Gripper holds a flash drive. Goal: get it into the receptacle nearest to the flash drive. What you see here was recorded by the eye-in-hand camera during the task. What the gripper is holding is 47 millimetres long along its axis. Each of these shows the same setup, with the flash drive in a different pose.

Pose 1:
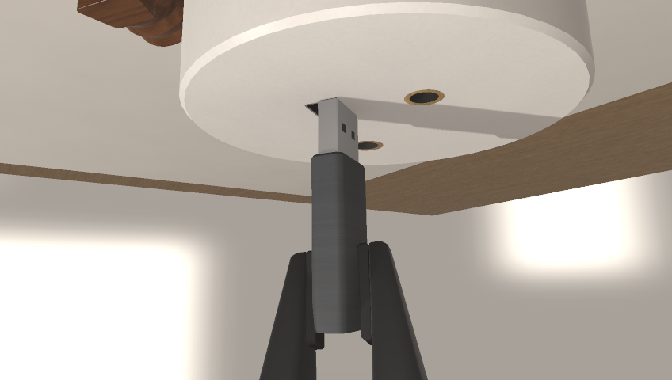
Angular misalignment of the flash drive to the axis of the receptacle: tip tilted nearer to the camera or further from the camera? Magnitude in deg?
0°

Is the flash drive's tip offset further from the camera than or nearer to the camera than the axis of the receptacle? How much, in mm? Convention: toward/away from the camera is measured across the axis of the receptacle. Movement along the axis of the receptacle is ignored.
Nearer, 3.2 mm

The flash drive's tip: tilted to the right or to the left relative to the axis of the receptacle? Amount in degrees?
0°

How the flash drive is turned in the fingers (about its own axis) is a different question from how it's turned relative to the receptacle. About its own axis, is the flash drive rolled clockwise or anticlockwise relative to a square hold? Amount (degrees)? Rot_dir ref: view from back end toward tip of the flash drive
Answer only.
Anticlockwise, 6°

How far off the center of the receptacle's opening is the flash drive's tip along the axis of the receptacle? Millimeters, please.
0.2 mm

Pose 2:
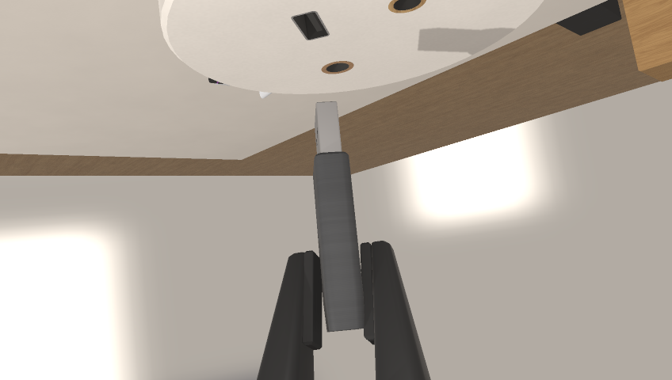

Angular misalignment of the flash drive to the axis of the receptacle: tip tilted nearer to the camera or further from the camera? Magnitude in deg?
Further, 10°

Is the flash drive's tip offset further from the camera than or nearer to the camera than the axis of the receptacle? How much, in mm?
Further, 1.5 mm

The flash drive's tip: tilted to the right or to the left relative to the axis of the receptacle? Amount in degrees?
Right, 3°

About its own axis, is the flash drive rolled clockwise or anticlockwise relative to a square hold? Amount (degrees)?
Clockwise, 21°

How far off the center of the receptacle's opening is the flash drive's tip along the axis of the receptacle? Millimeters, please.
20.0 mm
